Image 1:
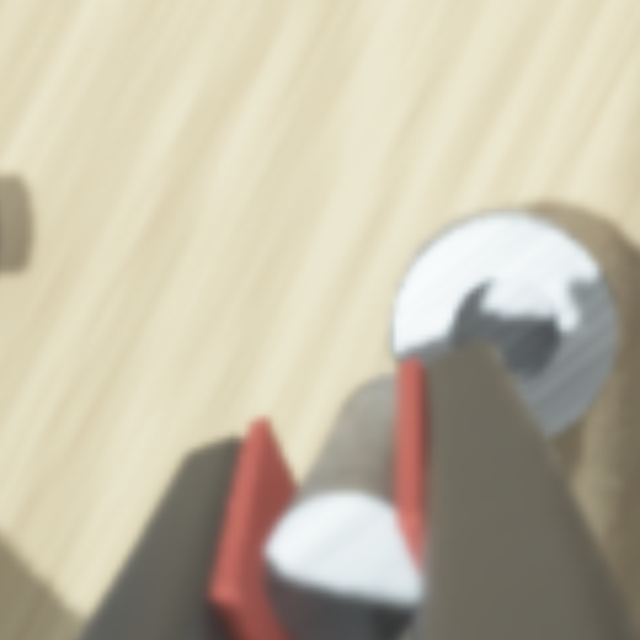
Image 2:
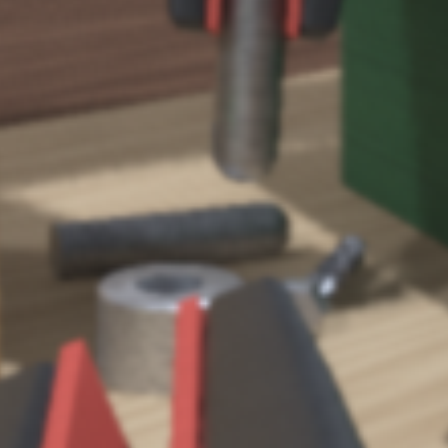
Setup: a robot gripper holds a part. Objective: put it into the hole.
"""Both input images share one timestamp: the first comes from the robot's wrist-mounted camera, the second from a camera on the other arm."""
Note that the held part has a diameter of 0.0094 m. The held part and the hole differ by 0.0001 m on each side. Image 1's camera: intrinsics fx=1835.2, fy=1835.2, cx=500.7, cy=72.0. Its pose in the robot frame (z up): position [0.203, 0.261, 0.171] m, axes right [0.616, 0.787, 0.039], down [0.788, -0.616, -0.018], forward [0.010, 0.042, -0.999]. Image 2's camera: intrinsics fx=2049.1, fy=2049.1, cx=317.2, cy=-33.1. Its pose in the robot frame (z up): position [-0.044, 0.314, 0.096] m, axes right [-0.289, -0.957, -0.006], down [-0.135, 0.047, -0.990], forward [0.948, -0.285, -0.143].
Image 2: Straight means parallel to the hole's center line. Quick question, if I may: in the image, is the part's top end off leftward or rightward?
It is off 4° rightward.

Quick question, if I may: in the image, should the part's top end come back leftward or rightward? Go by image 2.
It should come back 4° leftward.

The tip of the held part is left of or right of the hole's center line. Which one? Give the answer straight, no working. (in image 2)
Right

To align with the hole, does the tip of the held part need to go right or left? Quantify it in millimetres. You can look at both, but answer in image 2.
Left, 10.2 mm
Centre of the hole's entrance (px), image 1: (505,331)
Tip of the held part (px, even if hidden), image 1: (400,421)
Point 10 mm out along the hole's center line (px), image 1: (510,347)
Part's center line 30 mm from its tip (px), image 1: (362,529)
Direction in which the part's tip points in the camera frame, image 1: [0.02, -0.03, 1.00]
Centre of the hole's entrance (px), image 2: (170,284)
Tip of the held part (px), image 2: (242,182)
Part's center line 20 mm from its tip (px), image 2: (252,38)
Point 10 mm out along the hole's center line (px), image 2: (168,213)
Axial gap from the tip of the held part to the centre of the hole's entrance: 13.9 mm
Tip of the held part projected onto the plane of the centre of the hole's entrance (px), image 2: (244,280)
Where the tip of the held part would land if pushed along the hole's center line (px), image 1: (402,393)
